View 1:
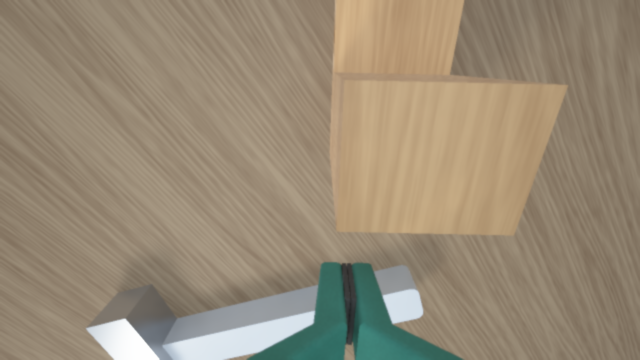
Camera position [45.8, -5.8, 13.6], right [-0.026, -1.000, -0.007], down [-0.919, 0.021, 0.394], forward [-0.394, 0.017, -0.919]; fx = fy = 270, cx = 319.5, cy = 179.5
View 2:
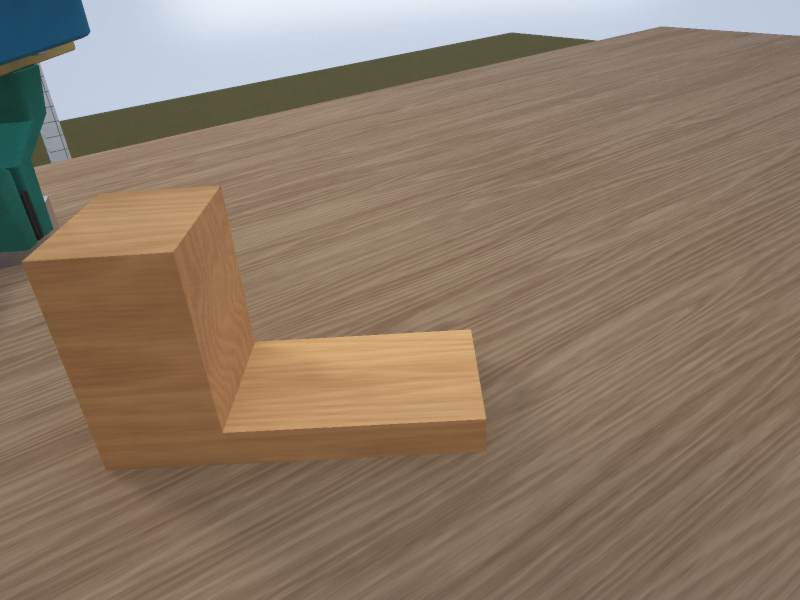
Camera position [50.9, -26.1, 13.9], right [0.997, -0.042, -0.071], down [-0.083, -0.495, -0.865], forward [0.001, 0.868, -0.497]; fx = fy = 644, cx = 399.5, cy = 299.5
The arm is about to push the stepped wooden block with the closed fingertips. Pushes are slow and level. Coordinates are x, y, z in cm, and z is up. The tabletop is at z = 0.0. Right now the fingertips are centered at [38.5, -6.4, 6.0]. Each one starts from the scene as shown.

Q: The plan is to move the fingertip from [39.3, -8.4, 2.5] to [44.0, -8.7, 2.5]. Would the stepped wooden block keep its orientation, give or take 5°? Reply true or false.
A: true

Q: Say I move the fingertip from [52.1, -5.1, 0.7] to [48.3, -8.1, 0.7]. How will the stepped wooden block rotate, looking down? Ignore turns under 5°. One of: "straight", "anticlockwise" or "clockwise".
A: clockwise

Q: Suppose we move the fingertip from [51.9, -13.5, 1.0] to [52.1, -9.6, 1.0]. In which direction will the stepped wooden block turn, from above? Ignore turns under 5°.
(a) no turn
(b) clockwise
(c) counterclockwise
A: c

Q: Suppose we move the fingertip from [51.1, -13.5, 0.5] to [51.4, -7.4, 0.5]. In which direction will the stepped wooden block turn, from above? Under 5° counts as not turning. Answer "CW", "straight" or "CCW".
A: CCW

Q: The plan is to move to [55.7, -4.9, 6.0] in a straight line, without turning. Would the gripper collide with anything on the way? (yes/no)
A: yes

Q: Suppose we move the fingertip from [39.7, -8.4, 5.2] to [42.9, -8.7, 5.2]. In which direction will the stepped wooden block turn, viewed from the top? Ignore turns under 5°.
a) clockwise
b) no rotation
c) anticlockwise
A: b

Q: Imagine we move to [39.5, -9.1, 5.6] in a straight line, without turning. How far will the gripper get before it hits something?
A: All the way

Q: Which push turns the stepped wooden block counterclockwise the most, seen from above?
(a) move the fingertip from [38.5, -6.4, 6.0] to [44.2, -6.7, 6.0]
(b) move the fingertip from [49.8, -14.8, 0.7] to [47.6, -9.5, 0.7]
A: (b)

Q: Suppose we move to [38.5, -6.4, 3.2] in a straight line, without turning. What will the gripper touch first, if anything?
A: Nothing
